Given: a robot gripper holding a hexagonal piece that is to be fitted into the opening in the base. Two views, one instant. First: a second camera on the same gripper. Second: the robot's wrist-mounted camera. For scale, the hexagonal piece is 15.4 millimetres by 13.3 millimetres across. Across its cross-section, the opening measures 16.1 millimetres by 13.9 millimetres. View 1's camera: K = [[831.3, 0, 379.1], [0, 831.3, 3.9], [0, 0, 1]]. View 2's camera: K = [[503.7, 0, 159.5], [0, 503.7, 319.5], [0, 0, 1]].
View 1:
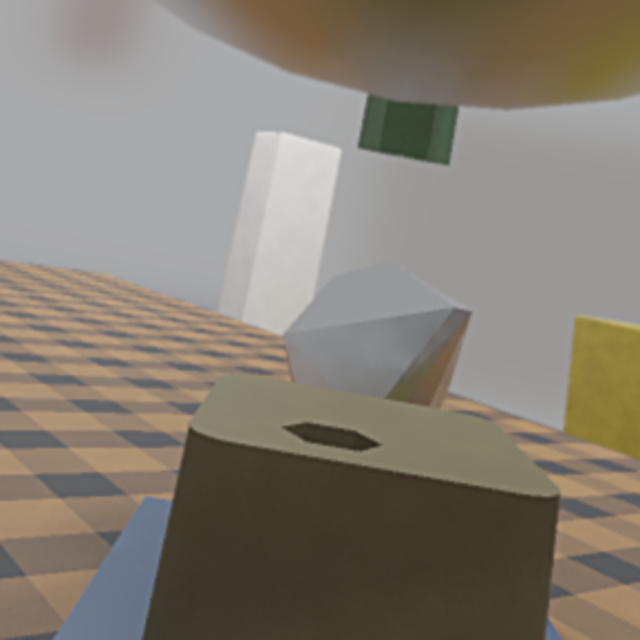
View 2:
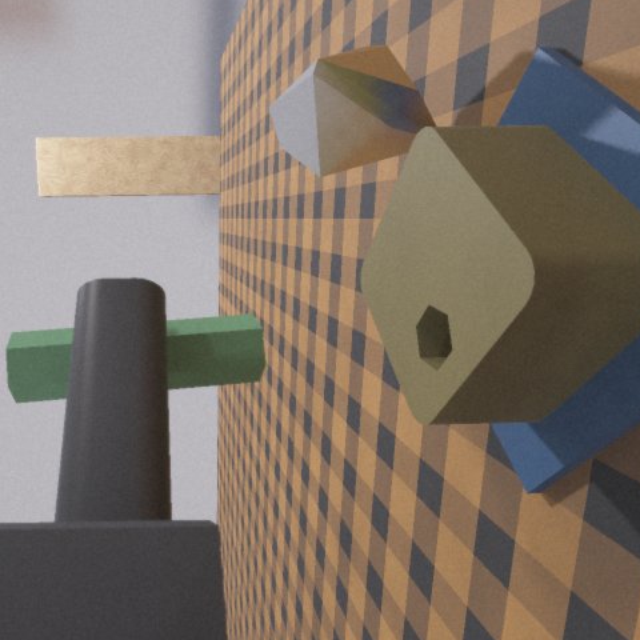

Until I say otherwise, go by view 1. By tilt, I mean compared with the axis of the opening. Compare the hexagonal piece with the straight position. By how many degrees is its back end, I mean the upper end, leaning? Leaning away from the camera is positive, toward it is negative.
-5°

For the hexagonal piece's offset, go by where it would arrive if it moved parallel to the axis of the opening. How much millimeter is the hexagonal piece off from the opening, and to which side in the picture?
3.6 mm to the right

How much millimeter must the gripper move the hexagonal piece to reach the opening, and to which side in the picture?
3.6 mm to the left

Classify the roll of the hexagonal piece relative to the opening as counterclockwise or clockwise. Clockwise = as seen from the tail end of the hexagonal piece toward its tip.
clockwise

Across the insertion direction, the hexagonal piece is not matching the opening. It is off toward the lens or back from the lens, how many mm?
Toward the lens, 4.3 mm.

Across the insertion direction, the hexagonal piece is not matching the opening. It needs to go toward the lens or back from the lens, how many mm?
Back from the lens, 4.3 mm.
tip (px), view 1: (403, 157)
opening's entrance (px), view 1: (332, 436)
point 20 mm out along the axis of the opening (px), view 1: (355, 300)
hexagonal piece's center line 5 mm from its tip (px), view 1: (408, 126)
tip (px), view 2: (256, 347)
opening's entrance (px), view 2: (433, 337)
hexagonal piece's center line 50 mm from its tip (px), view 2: (30, 366)
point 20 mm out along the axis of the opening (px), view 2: (349, 339)
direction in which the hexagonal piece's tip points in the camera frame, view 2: [0.99, -0.08, 0.08]
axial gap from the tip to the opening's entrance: 43.3 mm
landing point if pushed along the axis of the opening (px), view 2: (446, 343)
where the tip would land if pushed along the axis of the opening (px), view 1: (354, 446)
